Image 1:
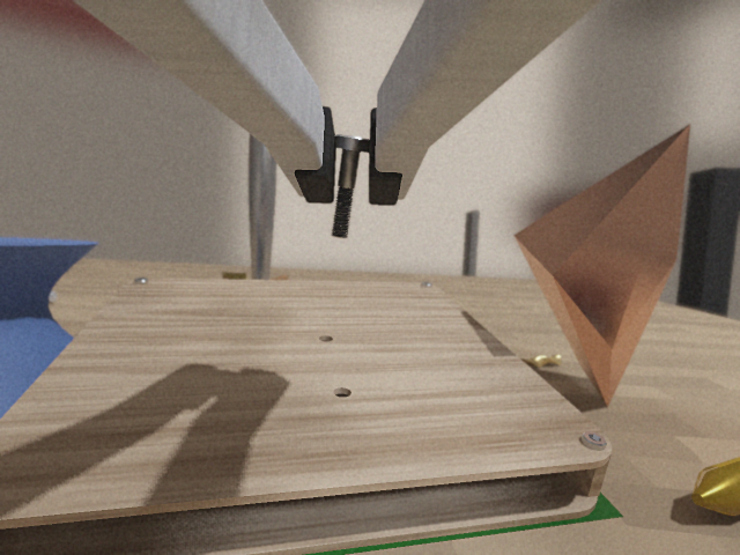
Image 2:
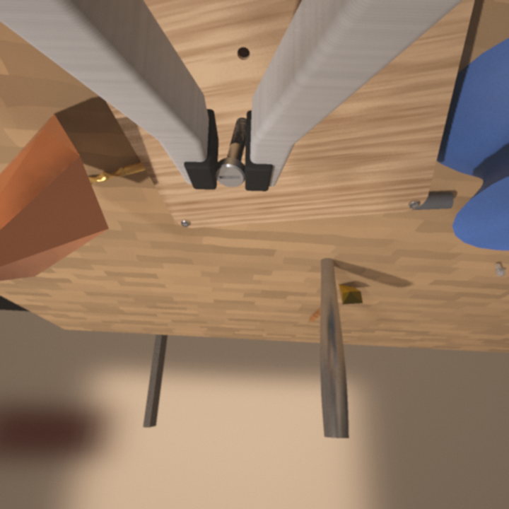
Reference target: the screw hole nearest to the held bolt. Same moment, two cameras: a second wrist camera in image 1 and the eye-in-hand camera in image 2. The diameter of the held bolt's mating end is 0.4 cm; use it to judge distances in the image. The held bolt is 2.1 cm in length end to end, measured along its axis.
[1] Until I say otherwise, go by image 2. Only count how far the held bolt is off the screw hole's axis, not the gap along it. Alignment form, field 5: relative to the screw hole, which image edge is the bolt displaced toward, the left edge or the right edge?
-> Right edge
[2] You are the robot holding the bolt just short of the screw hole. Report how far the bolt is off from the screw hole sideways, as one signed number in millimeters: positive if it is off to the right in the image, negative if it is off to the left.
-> +3.3 mm
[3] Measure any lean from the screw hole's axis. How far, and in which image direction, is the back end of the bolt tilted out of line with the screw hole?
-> 3° to the left
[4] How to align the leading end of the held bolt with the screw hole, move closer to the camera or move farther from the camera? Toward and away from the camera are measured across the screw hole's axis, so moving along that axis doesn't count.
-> Farther
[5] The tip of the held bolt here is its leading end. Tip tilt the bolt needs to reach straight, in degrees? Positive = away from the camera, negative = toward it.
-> +2°
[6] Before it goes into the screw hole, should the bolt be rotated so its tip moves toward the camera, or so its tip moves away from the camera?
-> It should be rotated so its tip moves away from the camera.
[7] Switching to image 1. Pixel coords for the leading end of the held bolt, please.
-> (339, 236)
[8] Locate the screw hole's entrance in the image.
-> (342, 392)
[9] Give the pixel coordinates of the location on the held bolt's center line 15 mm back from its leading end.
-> (349, 166)
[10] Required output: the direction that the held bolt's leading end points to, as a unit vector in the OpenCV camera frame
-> [-0.15, 0.95, 0.26]
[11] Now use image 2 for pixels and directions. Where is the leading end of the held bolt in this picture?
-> (243, 123)
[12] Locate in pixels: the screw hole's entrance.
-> (243, 53)
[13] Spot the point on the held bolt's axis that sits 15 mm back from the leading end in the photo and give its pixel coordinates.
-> (233, 160)
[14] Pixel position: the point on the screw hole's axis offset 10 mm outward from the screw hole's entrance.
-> (240, 69)
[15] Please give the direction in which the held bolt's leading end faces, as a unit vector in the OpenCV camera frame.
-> [0.15, -0.82, 0.55]
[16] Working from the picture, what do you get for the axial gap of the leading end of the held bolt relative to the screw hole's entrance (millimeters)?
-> 38.5
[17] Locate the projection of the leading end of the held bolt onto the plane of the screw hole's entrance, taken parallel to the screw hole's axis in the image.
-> (253, 53)
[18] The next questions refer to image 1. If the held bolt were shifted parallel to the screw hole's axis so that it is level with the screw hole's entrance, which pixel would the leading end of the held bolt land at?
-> (328, 391)
